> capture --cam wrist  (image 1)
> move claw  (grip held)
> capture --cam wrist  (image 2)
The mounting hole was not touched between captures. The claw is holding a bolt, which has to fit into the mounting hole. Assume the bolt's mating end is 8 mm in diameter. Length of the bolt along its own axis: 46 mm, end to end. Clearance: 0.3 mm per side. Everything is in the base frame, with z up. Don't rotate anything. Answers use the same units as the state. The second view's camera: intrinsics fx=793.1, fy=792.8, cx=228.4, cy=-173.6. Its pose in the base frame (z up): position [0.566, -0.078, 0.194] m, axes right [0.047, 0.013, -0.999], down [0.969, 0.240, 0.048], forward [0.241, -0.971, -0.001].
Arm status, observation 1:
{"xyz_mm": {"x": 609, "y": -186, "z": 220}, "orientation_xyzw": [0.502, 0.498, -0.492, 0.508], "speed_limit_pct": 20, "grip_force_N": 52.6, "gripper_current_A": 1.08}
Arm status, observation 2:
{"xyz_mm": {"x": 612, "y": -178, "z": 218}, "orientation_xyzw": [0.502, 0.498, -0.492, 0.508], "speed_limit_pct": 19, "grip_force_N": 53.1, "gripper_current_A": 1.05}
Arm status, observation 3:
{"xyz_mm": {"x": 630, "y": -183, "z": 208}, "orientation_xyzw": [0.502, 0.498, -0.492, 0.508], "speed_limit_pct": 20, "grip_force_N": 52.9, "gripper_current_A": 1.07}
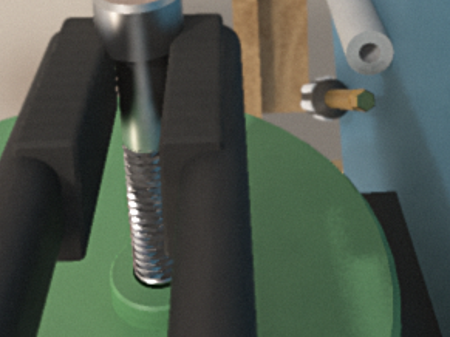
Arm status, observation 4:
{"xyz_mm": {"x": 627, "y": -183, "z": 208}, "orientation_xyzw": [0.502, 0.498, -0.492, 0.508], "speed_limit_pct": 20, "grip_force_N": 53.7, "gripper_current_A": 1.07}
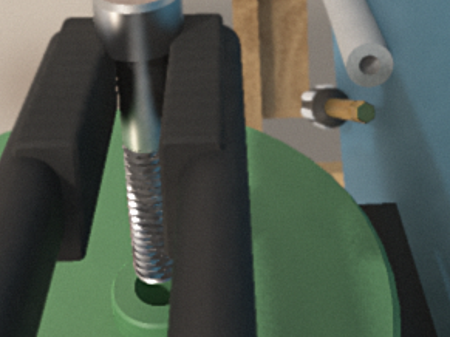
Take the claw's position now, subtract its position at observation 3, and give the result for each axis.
{"x": -3, "y": 0, "z": 0}
